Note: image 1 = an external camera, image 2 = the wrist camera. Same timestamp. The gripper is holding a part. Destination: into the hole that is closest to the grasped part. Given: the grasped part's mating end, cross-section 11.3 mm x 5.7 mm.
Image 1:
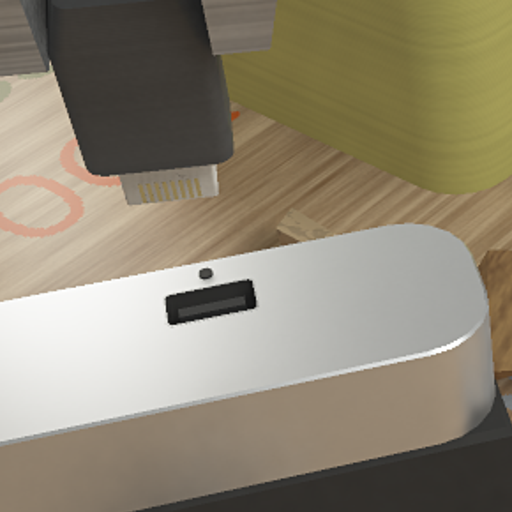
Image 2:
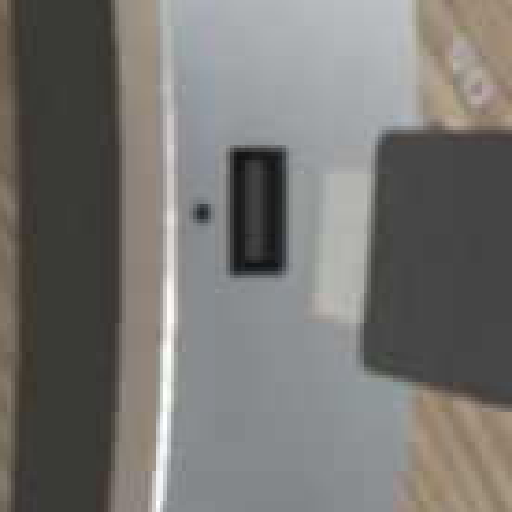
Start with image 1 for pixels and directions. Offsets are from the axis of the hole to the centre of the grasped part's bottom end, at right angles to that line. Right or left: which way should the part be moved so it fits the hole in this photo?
right
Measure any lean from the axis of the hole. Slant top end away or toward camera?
away
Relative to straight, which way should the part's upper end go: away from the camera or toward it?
Its upper end should go away from the camera.
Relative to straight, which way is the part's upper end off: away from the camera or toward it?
Its upper end is off toward the camera.
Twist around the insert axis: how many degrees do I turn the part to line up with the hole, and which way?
5°, counterclockwise
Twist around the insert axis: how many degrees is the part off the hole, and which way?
5°, clockwise
